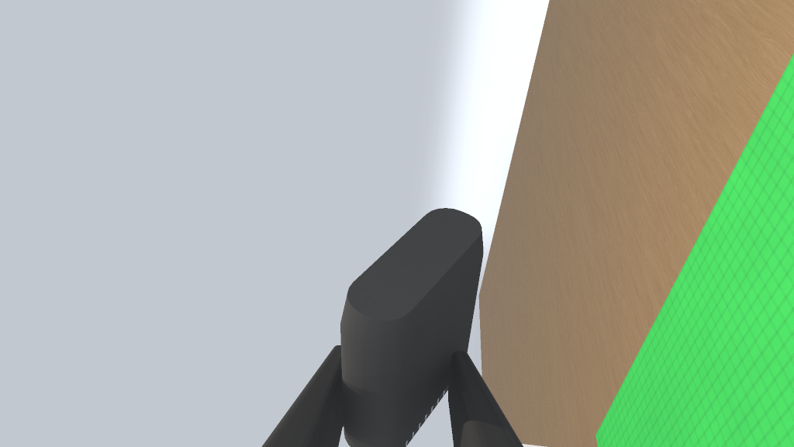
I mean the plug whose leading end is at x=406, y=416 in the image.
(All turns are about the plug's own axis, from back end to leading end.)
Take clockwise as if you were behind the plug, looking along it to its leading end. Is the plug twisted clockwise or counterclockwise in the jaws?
clockwise
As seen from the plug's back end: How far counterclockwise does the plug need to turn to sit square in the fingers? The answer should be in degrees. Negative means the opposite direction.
32
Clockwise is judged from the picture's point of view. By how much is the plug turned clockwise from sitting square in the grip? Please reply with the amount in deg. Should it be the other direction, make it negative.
32
